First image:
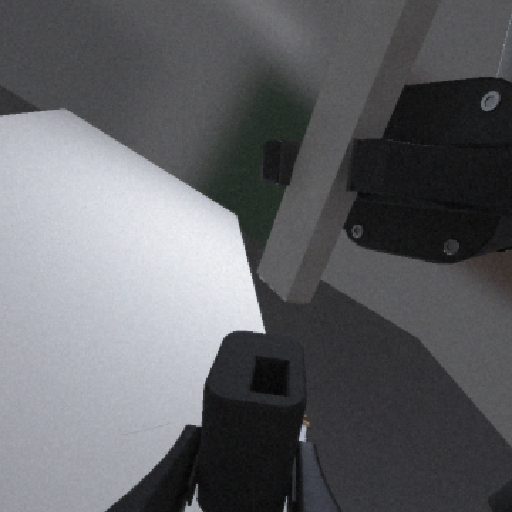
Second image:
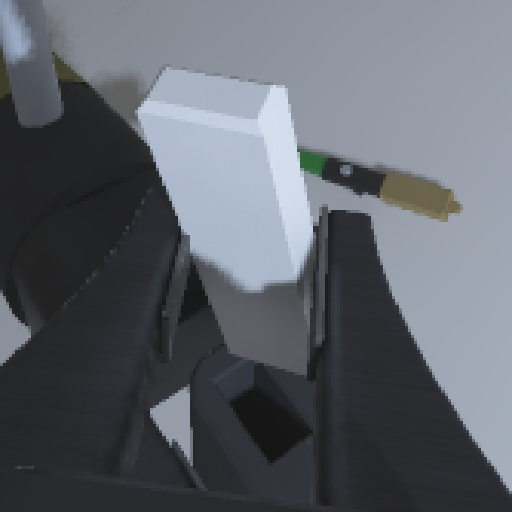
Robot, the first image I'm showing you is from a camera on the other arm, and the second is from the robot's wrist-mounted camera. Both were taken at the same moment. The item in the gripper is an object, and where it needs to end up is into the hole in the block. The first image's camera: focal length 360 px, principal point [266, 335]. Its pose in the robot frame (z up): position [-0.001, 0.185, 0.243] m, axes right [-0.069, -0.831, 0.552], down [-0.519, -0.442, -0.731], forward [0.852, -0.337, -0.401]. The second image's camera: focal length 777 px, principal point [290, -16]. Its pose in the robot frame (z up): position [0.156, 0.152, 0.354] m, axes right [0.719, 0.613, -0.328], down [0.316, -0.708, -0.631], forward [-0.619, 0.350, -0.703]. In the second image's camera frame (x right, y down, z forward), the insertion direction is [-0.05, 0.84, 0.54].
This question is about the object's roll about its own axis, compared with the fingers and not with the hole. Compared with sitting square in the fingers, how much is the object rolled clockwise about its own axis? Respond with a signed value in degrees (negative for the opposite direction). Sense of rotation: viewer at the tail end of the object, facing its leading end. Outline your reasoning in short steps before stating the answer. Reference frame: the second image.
Across its leading end, its midline runs from [244, 336] to [320, 358]
Square in the fingers, that would run from [242, 346] to [322, 349]
So it's rolled about 14° clockwise
Final answer: +14

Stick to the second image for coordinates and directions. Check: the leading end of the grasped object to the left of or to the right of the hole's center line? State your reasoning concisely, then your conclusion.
Leading end at [282, 347], hole at [262, 404]
Gap along the axis ≈ 24.4 mm
Pushed straight in, it lands at [277, 419]
Its miss has a component of 15.4 px right
Scale that way ≈ 5.04 px/mm
Offset = 15.4 / 5.04 = 3.1 mm
Final answer: right

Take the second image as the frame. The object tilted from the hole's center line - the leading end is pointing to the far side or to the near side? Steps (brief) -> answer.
Leading end at [282, 347]
50 mm back along its center line: [235, 184]
If it were straight, that would be at [296, 147]
The difference has a component of 35.4 px to the near side
At about 5.19 px/mm, that's 35.4 / 5.19 = 6.8 mm
Its tail end leans asin(6.8 / 50) = 8° that way, so its leading end points to the far side
Final answer: far side

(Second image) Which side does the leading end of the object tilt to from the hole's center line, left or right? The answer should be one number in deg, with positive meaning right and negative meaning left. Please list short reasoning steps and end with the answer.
Leading end at [282, 347]
50 mm back along its center line: [235, 184]
If it were straight, that would be at [296, 147]
The difference has a component of 57.6 px left
At about 7.05 px/mm, that's 57.6 / 7.05 = 8.2 mm
Its tail end leans asin(8.2 / 50) = 9° that way, so its leading end points right
Final answer: +9

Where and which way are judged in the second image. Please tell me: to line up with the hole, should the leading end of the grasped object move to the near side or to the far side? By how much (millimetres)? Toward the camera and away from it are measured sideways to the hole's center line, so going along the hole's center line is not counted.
2.7 mm to the far side

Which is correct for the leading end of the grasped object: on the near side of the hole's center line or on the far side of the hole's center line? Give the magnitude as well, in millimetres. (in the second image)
2.7 mm to the near side

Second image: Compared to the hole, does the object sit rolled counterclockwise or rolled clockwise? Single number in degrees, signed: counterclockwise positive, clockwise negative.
+33
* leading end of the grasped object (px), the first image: [280, 291]
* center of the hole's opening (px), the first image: [270, 374]
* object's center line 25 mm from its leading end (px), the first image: [316, 200]
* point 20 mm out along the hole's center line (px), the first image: [280, 311]
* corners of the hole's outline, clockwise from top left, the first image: [256, 356], [288, 361], [287, 395], [249, 389]
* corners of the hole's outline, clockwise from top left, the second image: [214, 381], [255, 353], [312, 429], [270, 462]
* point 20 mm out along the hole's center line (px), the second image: [265, 346]
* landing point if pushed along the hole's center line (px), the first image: [269, 367]

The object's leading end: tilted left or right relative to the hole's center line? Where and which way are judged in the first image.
left
